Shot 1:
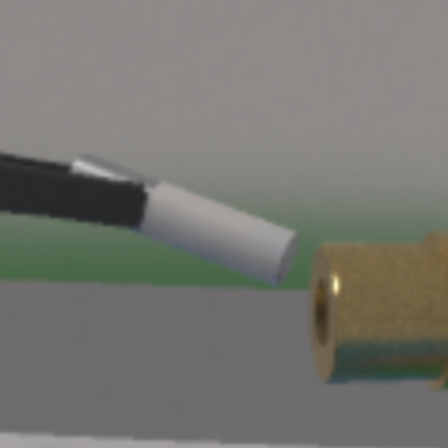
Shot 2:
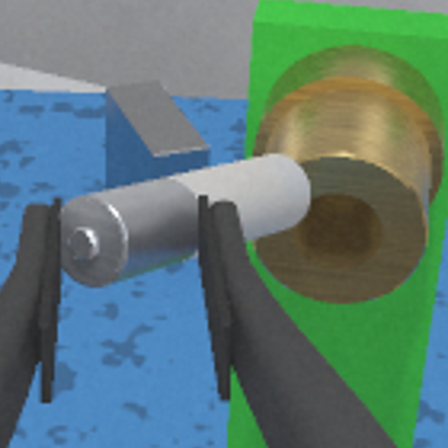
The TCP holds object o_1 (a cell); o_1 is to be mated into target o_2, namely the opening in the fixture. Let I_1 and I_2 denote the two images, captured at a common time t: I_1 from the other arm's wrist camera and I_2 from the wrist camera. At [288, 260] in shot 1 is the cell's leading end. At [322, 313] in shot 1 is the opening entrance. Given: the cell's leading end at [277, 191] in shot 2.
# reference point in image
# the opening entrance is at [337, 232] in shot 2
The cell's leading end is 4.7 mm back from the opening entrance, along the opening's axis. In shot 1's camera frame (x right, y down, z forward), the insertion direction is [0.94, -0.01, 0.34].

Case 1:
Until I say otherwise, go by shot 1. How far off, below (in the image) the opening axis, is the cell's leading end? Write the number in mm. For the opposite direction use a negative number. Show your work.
Tip at [288, 260], opening at [322, 313]
Gap along the axis ≈ 4.7 mm
Pushed straight in, it lands at [313, 259]
Its miss has a component of 54.2 px toward the top of the picture
Scale that way ≈ 5.51 px/mm
Offset = 54.2 / 5.51 = 9.8 mm
Answer: -9.8
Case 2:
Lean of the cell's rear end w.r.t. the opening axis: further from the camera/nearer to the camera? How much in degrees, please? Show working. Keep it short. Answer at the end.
If it were straight, the cell would be seen about 80° from end-on
It's seen about 101° from end-on
Its rear end leans 101 - 80 = 21° further from the camera, so its tip points nearer to the camera
Answer: 21° further
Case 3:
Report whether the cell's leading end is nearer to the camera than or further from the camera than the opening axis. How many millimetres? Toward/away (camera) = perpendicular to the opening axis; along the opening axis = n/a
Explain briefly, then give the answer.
Shot 1: tip at [288, 260], opening at [322, 313]
Shot 2: tip at [277, 191], opening at [337, 232]
Let g be the gap along the axis, d the offset away from shot 1's camera, and s the offset downward in shot 1
s ≈ -9.8 mm
In shot 1 it looks 5.9 mm out along the axis: 0.98 g + 0.2 d = 5.9
In shot 2 it looks -8.8 mm across the axis (right is positive): -0.97 d + 0.23 s = -8.8
Solving: g = 4.6 mm, d = 6.7 mm
Answer: 6.7 mm further
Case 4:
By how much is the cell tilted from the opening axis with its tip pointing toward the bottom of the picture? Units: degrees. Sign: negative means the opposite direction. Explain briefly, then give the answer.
Tip at [288, 260]
20 mm back along its center line: [189, 222]
If it were straight, that would be at [179, 261]
The difference has a component of 40.4 px toward the top of the picture
At about 5.47 px/mm, that's 40.4 / 5.47 = 7.4 mm
Its rear end leans asin(7.4 / 20) = 22° that way, so its tip points toward the bottom of the picture
Answer: 22
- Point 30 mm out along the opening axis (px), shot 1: [154, 317]
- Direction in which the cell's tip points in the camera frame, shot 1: [0.94, 0.35, -0.04]
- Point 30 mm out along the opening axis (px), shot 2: [320, 356]
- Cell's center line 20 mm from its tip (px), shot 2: [201, 212]
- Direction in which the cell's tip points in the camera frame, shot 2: [0.57, -0.15, 0.81]
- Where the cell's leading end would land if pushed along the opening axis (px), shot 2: [281, 175]
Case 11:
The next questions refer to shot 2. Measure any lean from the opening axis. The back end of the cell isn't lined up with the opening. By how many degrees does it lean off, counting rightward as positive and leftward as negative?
-25°
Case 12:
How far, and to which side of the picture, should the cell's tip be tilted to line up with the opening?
25° to the left
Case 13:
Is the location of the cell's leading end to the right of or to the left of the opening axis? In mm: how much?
9.1 mm left
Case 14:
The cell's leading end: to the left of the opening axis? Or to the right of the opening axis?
Left
